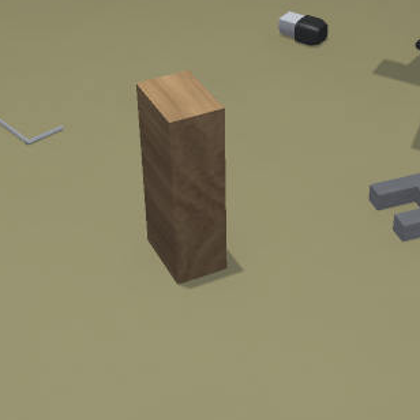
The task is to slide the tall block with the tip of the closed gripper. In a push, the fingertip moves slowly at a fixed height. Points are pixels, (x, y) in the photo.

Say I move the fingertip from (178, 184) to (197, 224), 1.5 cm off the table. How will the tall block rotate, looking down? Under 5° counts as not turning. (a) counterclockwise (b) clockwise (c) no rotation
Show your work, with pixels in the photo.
In the photo, it goes mostly down.
The center of mass is at (183, 179). Projected to the push's height, it's at (185, 233).
The push's line passes right of the center of mass.
Pushing down, right of the center of mass, turns it clockwise.
Answer: b
